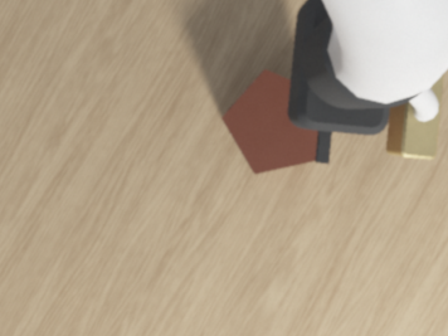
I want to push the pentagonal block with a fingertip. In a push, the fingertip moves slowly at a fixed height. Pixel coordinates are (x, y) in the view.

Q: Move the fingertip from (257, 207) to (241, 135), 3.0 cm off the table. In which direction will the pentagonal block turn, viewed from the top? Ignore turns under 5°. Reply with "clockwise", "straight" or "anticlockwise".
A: clockwise
